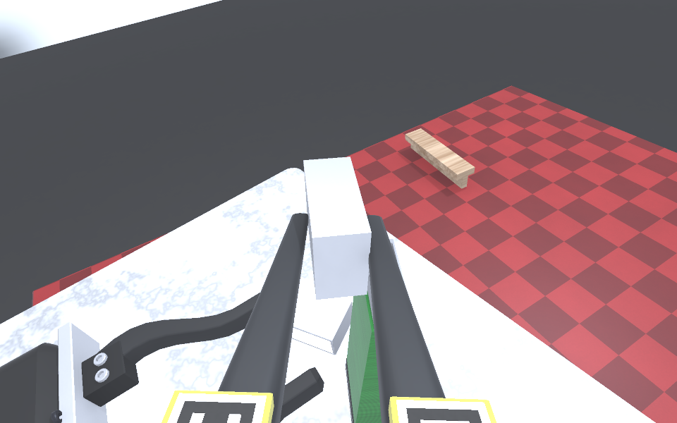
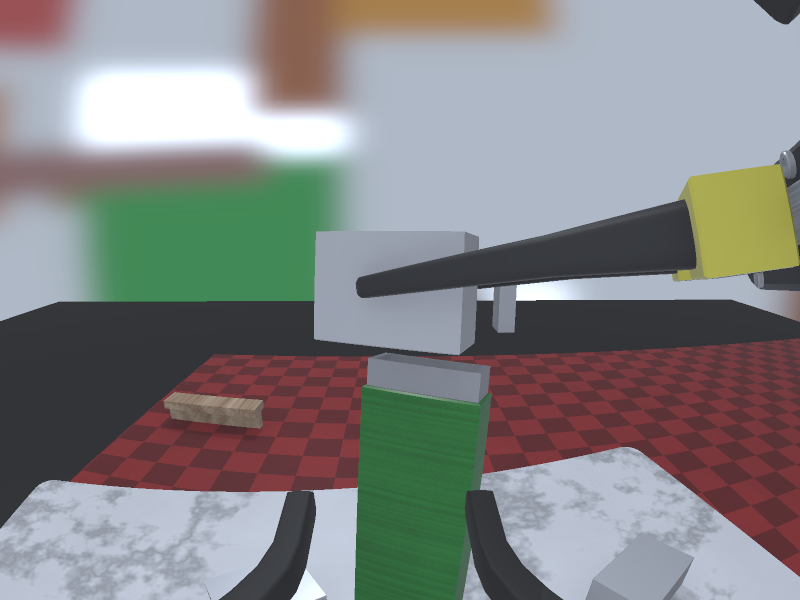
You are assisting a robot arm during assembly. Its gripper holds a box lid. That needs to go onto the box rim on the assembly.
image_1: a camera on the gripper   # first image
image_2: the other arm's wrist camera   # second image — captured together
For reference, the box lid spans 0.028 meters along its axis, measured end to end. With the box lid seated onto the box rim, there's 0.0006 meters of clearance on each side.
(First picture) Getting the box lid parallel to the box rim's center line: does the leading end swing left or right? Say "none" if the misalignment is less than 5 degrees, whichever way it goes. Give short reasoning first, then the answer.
Leading end at [334, 254]
20 mm back along its center line: [333, 211]
If it were straight, that would be at [336, 212]
The difference has a component of 2.7 px left
At about 3.08 px/mm, that's 2.7 / 3.08 = 0.9 mm
Its back end leans asin(0.9 / 20) = 3° that way, so its leading end points right
Final answer: none
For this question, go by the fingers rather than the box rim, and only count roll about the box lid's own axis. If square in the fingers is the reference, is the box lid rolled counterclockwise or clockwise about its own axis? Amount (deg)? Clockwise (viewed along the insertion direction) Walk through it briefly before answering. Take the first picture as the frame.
Across its leading end, its midline runs from [311, 256] to [357, 251]
Square in the fingers, that would run from [311, 253] to [357, 254]
So it's rolled about 8° counterclockwise
Final answer: Counterclockwise, 8 degrees
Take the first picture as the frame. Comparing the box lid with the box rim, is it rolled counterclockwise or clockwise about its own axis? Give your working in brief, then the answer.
Across its leading end, its midline runs from [311, 256] to [357, 251]
Matched to the box rim, that would run from [311, 255] to [357, 252]
So it's rolled about 2° counterclockwise
Final answer: Counterclockwise
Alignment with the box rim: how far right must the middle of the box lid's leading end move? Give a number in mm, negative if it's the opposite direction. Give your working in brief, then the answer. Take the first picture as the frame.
Leading end at [334, 254], box rim at [385, 273]
Gap along the axis ≈ 7.7 mm
Pushed straight on, it lands at [333, 268]
Its miss has a component of 52.4 px left
Scale that way ≈ 2.72 px/mm
Offset = 52.4 / 2.72 = 19.3 mm
Final answer: 19.3
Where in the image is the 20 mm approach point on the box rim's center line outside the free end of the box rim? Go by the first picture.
[392, 234]
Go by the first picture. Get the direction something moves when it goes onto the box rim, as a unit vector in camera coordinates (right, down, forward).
[-0.04, 0.75, 0.66]
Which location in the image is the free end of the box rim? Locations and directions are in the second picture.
[429, 362]
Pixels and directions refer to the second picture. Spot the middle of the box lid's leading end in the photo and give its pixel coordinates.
[394, 342]
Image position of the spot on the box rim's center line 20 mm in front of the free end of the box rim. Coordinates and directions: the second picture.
[434, 295]
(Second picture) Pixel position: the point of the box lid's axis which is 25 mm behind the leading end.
[397, 244]
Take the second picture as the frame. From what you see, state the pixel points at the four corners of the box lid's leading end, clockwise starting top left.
[313, 339], [344, 331], [474, 344], [459, 355]
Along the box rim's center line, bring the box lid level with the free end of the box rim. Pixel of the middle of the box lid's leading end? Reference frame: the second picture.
[392, 371]
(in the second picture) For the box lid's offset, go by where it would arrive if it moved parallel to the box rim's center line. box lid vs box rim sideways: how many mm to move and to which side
10.0 mm, right
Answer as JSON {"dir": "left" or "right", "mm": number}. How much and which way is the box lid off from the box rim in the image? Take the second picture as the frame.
{"dir": "left", "mm": 10.0}
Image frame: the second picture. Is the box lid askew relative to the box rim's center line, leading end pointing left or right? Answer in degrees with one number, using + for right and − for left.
2
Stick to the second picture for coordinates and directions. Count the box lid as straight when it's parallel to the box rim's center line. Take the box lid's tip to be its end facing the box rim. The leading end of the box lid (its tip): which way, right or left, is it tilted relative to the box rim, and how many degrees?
Right, 2°
